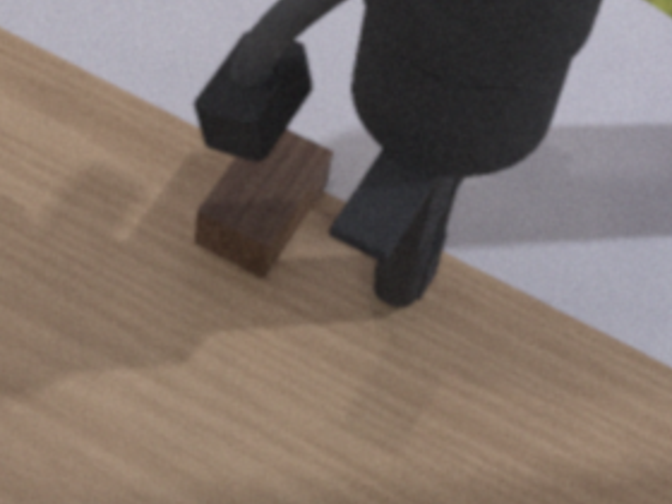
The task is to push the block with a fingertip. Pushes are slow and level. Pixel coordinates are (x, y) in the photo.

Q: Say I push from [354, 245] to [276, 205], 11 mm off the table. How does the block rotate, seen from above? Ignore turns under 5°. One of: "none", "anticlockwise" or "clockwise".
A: none
